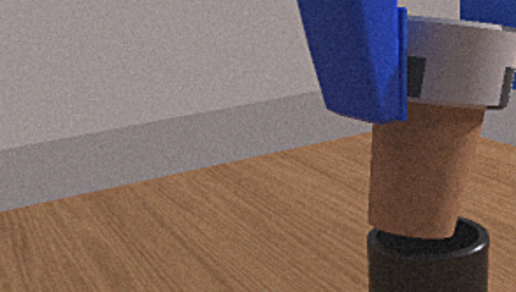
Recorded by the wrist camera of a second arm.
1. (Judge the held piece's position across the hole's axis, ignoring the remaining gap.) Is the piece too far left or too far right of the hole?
left
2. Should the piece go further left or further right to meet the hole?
right
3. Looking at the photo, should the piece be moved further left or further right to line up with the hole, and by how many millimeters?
Further right, 4.0 mm
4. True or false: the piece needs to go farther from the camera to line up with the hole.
True
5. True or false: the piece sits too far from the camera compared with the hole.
False
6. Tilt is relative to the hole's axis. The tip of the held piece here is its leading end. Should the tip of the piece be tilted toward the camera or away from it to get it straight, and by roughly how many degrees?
Away from the camera, 9°
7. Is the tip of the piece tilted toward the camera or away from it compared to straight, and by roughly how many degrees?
Toward the camera, 9°
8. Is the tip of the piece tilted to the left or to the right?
The tip is tilted to the left.
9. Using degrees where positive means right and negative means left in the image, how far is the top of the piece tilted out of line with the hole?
10°
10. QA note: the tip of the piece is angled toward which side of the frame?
Left
